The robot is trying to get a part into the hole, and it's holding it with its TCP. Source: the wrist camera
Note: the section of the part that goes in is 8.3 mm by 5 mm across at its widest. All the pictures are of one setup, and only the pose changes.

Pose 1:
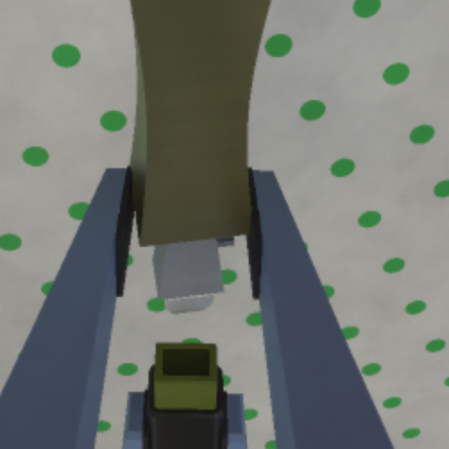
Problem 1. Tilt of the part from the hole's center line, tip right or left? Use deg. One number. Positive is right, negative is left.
0
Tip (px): (187, 304)
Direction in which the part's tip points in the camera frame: [0.00, 0.80, 0.60]

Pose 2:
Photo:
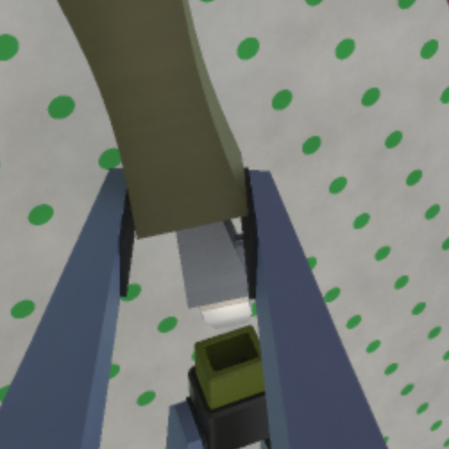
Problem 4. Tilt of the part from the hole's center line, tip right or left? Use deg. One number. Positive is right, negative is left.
13
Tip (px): (231, 318)
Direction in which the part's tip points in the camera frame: [0.25, 0.87, 0.42]

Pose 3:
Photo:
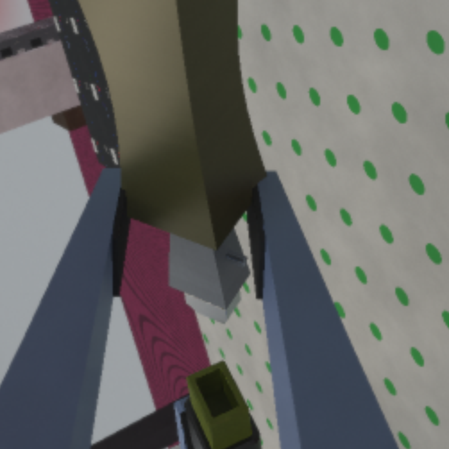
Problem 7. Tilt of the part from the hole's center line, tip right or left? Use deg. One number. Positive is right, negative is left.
1
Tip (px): (215, 311)
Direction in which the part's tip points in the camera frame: [0.14, 0.84, 0.52]

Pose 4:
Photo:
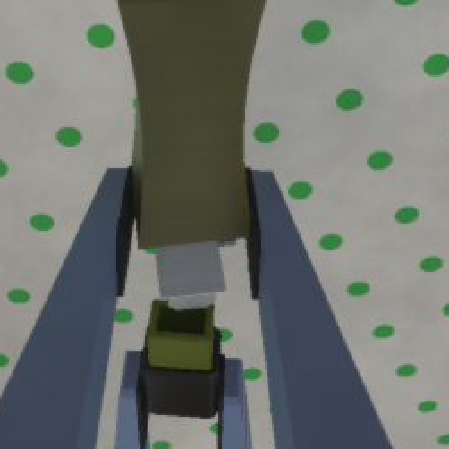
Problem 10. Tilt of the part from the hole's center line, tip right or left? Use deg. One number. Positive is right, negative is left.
0
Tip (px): (190, 300)
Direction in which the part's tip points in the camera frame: [0.02, 0.78, 0.62]

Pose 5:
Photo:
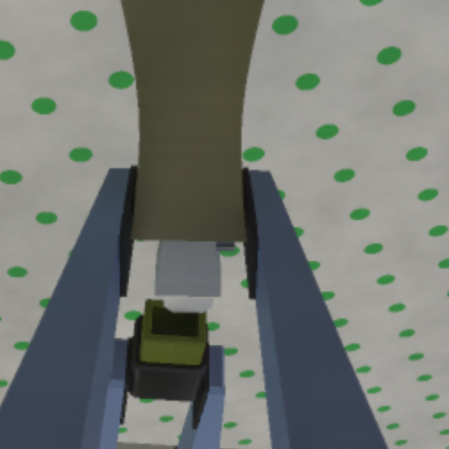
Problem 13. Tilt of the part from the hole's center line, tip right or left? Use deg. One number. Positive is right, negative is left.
7
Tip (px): (187, 304)
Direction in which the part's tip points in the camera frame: [0.00, 0.80, 0.60]

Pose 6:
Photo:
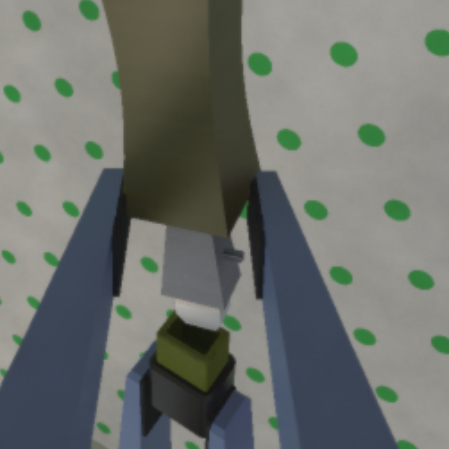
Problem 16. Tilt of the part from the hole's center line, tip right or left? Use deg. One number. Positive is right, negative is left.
5
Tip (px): (204, 320)
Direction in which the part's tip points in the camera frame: [0.08, 0.89, 0.45]

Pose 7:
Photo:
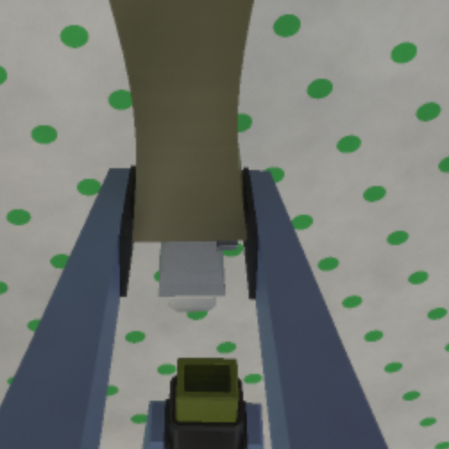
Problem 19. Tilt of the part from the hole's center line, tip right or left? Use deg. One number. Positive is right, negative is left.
2
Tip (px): (192, 303)
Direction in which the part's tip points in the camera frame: [0.03, 0.80, 0.60]

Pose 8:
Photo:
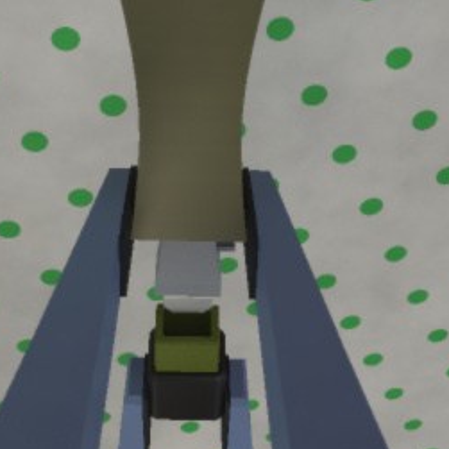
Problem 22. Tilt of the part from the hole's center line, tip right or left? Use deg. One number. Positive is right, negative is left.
0
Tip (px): (187, 304)
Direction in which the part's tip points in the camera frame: [0.00, 0.80, 0.60]
